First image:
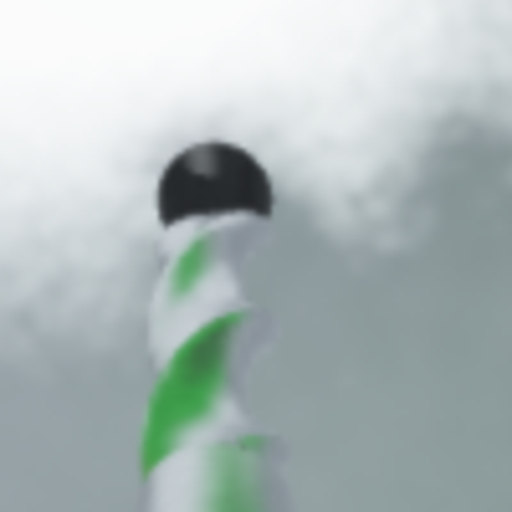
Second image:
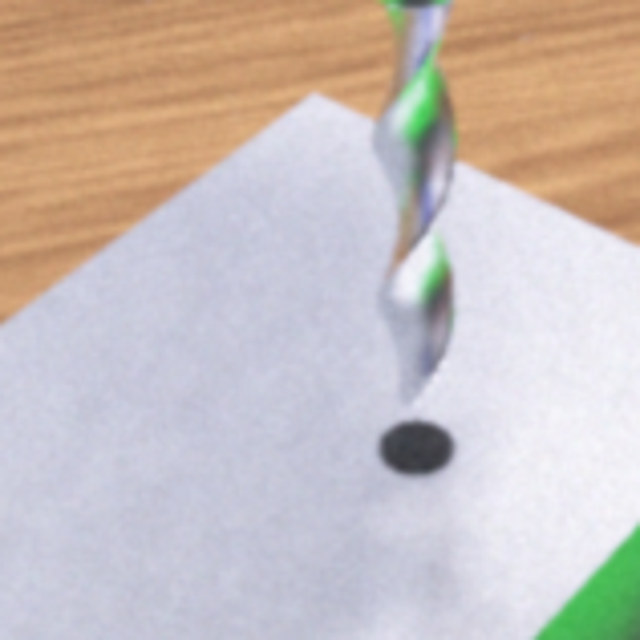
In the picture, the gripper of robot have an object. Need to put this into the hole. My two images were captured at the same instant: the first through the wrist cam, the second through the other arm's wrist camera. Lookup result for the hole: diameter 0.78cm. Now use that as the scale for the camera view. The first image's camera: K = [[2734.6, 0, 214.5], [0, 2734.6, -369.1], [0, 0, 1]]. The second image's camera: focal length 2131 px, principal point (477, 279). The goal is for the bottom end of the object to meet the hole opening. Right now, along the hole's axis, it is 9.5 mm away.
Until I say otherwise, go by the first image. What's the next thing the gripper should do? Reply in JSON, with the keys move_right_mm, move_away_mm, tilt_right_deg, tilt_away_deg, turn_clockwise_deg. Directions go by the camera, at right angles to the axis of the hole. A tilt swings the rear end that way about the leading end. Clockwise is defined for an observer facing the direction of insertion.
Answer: {"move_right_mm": 0.0, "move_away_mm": 0.0, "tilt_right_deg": 0, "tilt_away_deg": 0, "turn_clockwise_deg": 0}
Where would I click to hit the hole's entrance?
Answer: (214, 199)
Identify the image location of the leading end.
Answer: (215, 239)
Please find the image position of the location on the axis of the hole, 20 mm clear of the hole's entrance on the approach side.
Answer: (215, 290)
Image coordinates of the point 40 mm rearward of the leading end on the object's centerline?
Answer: (215, 475)
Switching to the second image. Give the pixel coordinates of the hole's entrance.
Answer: (416, 447)
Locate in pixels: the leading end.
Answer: (416, 380)
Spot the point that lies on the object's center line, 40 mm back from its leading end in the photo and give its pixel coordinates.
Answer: (413, 40)
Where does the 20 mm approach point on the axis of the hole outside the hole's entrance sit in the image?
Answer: (415, 300)
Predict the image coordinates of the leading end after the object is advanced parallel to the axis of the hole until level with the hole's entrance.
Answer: (416, 447)
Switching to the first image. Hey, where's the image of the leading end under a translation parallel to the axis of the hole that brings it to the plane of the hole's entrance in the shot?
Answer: (214, 199)
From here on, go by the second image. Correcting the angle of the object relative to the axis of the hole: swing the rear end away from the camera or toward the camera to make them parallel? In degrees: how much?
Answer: 0°
